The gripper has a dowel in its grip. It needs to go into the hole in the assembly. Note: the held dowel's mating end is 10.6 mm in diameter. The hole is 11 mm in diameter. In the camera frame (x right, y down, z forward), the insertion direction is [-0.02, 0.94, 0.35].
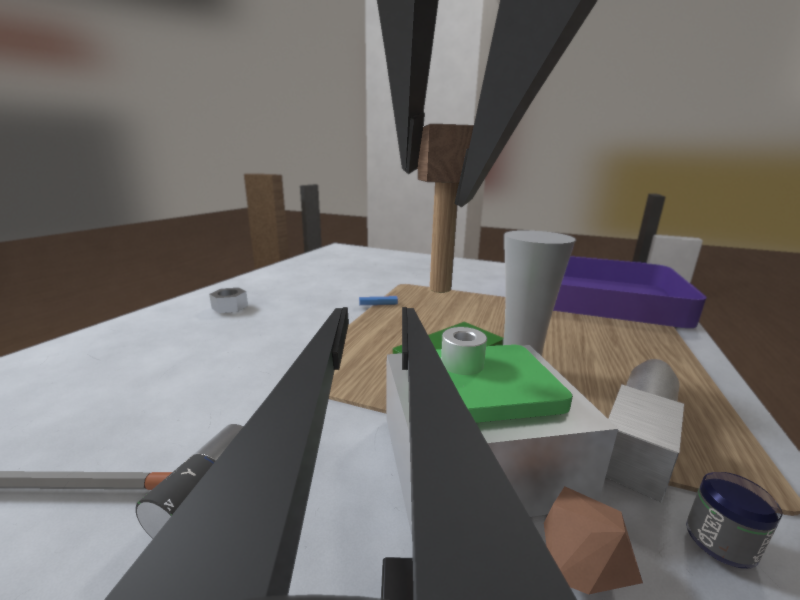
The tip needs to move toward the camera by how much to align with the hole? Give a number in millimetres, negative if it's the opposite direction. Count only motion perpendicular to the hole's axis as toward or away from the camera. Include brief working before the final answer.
Tip at (440, 289), hole at (464, 335)
Gap along the axis ≈ 27.1 mm
Pushed straight in, it lands at (437, 340)
Its miss has a component of 6.9 px toward the camera
Scale that way ≈ 0.85 px/mm
Offset = 6.9 / 0.85 = 8.1 mm
So: -8.1
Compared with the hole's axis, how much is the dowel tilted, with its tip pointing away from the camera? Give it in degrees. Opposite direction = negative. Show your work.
If it were straight, the dowel would be seen about 71° from end-on
It's seen about 72° from end-on
Its tail end leans 72 - 71 = 1° away from the camera, so its tip points toward the camera
So: -1
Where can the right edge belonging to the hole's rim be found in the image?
(475, 336)
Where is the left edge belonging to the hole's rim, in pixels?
(454, 335)
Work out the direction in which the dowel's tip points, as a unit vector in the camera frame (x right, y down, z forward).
[-0.02, 0.94, 0.34]
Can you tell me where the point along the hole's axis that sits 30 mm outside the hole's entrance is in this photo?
(469, 280)
